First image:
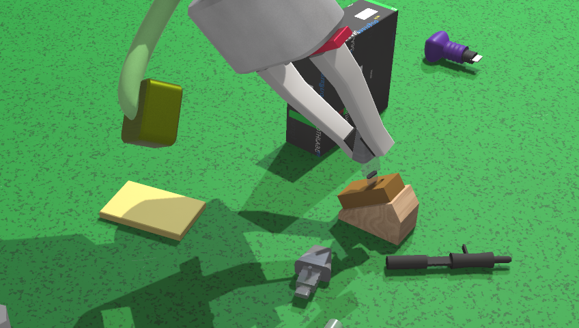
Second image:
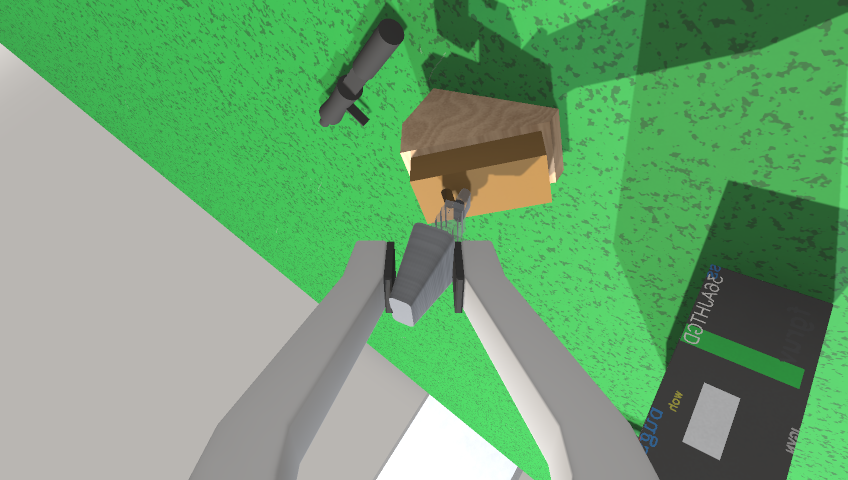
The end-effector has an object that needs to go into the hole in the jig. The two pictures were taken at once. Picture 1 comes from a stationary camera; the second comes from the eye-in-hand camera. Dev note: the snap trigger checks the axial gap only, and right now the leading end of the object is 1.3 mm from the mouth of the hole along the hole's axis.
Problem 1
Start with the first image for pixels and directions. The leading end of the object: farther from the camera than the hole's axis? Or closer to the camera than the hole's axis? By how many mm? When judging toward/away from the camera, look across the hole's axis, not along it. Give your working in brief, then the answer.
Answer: The first image: tip at (372, 181), hole at (379, 182)
The second image: tip at (466, 198), hole at (448, 198)
Let g be the gap along the axis, d the offset away from the first image's camera, and s the offset to the right in the first image
s ≈ -4.6 mm
In the first image it looks 2.4 mm out along the axis: 0.95 g + 0.3 d = 2.4
In the second image it looks 5.9 mm across the axis (right is positive): 0.81 d - 0.59 s = 5.9
Solving: g = 1.3 mm, d = 3.9 mm
=> Farther, 3.9 mm
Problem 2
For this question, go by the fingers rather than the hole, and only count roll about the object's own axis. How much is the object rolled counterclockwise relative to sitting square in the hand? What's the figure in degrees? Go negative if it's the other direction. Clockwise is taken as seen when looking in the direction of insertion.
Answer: 4
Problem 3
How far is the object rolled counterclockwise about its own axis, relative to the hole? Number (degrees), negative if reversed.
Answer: -13
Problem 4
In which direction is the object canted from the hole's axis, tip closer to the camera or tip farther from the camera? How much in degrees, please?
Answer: Farther, 20°
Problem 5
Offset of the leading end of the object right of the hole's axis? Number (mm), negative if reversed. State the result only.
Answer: -4.6
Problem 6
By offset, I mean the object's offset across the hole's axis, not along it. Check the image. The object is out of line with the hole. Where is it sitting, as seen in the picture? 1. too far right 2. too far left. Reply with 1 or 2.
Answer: 2
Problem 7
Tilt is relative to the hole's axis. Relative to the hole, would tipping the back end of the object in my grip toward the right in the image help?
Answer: No
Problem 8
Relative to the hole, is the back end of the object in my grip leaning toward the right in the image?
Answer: Yes
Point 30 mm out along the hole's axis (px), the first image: (362, 145)
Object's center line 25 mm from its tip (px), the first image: (369, 153)
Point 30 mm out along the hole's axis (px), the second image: (450, 269)
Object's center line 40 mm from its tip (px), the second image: (414, 289)
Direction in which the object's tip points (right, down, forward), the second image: [0.43, -0.73, 0.54]
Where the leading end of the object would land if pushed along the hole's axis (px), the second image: (466, 195)
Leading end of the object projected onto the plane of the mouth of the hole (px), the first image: (373, 183)
